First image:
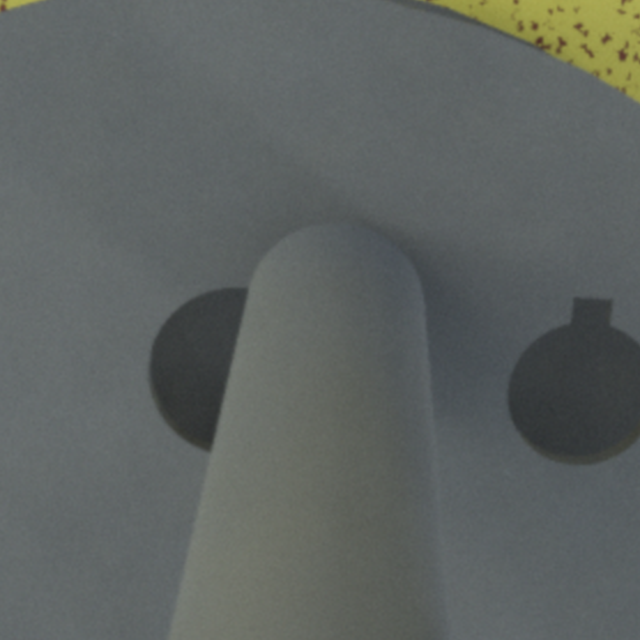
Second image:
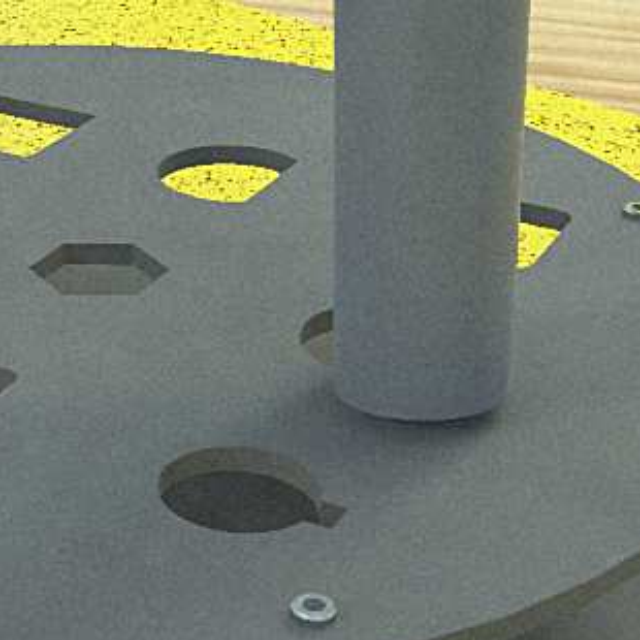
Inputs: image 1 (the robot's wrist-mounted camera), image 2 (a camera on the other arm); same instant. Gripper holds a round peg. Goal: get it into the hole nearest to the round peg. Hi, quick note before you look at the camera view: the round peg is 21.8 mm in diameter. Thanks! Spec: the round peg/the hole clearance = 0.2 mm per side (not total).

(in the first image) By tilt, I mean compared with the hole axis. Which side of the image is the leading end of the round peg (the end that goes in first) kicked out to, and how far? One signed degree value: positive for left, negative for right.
-3°
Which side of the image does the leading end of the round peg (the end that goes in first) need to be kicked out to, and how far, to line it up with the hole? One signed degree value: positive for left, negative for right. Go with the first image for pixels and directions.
3°
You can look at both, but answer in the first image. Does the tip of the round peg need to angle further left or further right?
Further left
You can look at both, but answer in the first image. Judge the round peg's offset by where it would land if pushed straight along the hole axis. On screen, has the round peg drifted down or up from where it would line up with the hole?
Up
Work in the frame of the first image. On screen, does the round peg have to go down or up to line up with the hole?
Down
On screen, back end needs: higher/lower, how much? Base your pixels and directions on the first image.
Higher, 7°
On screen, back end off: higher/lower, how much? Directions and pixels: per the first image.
Lower, 7°
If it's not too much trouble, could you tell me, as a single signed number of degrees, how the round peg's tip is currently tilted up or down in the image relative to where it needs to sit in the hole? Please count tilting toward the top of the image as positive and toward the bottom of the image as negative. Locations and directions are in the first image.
+7°
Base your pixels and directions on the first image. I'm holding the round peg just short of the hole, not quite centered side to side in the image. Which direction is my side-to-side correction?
Leftward.
